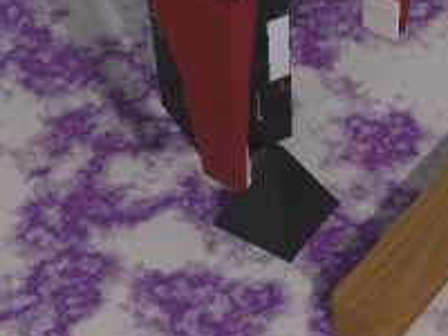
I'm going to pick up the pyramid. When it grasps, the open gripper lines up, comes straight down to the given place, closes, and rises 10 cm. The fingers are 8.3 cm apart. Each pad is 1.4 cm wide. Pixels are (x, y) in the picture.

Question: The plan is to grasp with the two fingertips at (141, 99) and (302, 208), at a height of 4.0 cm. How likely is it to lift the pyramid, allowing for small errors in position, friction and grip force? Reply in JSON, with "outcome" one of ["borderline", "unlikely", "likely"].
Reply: {"outcome": "unlikely"}
